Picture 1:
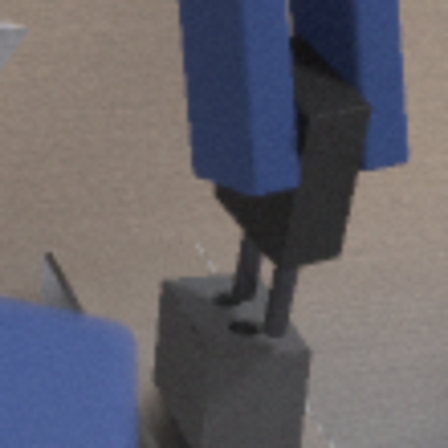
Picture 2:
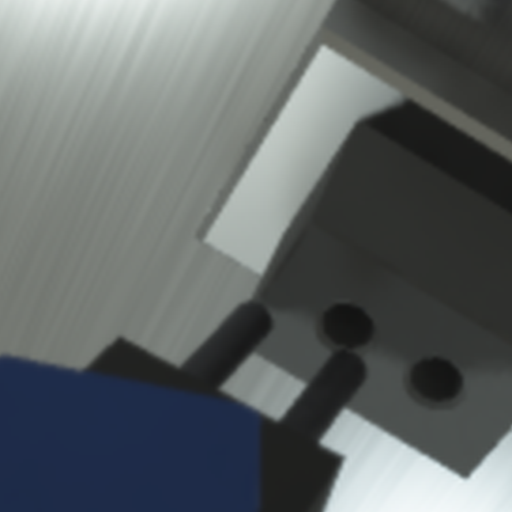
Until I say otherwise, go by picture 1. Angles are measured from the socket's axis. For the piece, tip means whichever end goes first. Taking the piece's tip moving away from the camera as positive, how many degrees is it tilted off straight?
10°
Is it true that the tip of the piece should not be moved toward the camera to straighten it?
No
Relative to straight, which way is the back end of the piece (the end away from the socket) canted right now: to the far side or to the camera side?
Camera side
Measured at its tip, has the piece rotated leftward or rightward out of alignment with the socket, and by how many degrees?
Leftward, 4°
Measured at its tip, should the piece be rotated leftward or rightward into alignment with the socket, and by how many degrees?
Rightward, 4°
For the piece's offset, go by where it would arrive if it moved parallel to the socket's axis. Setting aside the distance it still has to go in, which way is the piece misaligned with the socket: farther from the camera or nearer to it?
Nearer
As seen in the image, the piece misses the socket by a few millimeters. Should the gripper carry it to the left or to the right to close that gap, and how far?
To the left, 3 mm
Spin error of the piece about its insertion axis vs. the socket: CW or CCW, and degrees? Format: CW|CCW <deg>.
CCW 13
